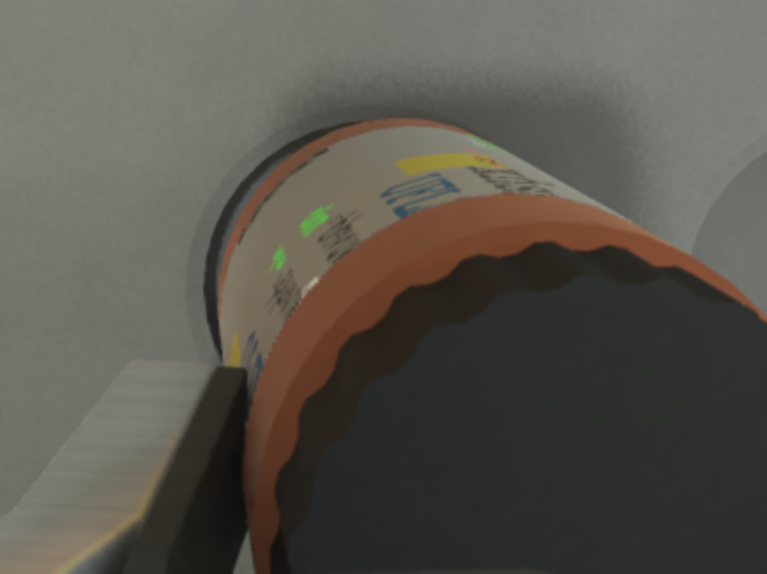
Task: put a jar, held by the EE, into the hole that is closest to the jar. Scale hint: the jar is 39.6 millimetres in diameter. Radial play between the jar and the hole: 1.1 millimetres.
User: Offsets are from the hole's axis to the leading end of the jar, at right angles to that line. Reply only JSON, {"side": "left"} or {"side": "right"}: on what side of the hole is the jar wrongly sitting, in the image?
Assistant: {"side": "right"}
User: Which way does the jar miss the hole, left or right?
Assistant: right
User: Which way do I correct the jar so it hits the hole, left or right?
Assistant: left
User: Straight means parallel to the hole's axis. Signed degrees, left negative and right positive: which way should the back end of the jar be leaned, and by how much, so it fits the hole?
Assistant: -9°
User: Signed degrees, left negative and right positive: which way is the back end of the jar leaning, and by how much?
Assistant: +9°
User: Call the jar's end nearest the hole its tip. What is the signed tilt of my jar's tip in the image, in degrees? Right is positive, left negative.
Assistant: -9°
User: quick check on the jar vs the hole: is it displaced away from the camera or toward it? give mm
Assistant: toward the camera, 4.3 mm
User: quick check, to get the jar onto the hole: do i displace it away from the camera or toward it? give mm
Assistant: away from the camera, 4.3 mm
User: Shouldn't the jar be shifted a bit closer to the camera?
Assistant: No
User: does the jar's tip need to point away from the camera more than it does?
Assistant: no
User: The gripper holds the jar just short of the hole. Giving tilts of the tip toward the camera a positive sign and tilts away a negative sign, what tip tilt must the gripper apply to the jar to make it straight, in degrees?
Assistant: +10°
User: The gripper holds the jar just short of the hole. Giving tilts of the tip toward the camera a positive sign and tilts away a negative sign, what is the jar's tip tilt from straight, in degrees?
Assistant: -10°
